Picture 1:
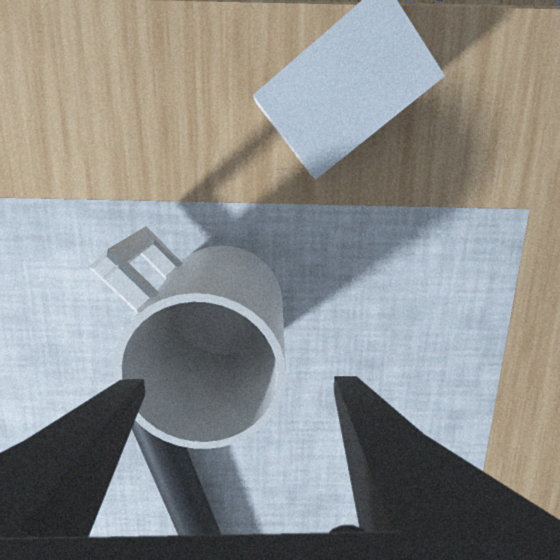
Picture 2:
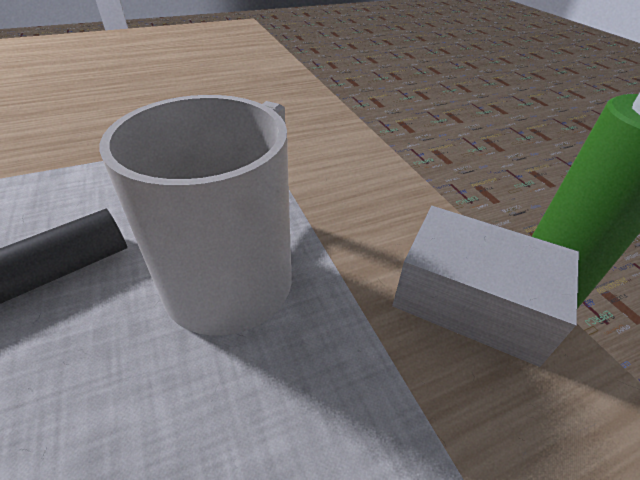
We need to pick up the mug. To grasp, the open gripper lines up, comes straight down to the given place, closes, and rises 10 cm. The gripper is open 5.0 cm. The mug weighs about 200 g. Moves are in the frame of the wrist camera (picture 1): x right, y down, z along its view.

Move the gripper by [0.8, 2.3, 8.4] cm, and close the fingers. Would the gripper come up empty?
No.

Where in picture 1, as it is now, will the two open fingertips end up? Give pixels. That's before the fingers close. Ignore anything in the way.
[218, 392] and [328, 390]

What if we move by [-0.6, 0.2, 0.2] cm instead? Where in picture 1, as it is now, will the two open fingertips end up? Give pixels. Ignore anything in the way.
[123, 390] and [309, 387]

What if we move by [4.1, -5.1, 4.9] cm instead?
[292, 218] and [426, 216]

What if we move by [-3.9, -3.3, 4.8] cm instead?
[79, 267] and [213, 265]

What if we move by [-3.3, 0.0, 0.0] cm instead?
[21, 386] and [210, 383]
